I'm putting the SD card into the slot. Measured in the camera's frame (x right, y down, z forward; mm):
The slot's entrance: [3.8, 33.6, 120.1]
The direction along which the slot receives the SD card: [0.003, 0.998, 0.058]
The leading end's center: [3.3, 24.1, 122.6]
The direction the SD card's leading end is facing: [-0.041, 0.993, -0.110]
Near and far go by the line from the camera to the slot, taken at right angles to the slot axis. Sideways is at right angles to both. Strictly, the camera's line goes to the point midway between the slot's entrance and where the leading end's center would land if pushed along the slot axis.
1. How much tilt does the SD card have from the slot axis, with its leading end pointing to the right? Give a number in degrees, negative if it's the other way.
-2

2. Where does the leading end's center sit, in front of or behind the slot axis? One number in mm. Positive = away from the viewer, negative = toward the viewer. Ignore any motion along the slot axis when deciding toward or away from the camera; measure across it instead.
3

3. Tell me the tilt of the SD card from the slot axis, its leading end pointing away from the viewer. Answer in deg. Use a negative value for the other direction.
-10

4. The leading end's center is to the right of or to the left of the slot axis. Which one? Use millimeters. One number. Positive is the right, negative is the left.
-1
